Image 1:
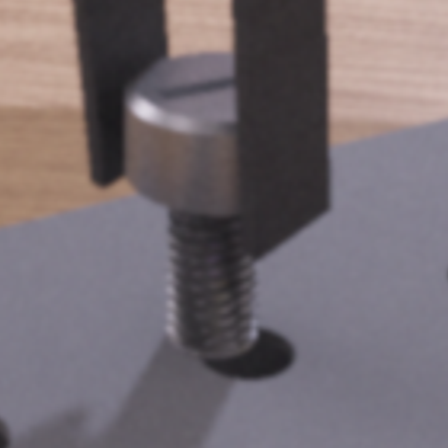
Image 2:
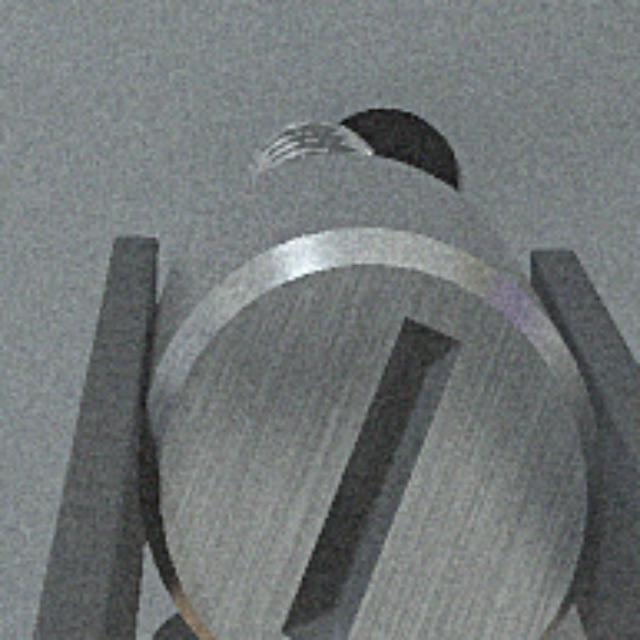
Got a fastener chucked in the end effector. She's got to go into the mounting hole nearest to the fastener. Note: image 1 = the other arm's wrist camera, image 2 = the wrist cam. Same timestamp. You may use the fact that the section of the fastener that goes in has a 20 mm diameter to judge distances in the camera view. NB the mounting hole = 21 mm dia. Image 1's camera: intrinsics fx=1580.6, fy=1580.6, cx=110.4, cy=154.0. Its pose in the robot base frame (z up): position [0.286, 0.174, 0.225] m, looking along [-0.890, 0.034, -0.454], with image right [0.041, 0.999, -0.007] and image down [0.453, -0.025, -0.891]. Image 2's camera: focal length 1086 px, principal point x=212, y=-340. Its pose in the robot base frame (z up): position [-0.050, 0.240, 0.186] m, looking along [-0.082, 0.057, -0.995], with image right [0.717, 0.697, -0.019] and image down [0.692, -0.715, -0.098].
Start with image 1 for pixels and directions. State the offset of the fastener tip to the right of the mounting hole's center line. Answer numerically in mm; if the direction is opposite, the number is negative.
-8
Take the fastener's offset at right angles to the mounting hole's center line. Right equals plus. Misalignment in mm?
-8 mm
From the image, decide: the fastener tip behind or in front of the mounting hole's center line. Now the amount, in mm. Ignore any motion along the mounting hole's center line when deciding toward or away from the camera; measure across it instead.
6 mm behind
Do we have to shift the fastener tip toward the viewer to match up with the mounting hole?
yes
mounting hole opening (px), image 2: x=385, y=188
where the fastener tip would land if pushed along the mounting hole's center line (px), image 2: x=315, y=191
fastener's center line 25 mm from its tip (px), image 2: x=332, y=278
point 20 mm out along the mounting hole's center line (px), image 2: x=409, y=254
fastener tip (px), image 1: x=211, y=336
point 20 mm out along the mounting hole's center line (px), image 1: x=250, y=272
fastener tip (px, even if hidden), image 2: x=315, y=191
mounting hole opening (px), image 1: x=246, y=352
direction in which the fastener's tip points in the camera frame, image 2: [0.02, 0.10, 0.99]
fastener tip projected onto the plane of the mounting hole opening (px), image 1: x=211, y=336
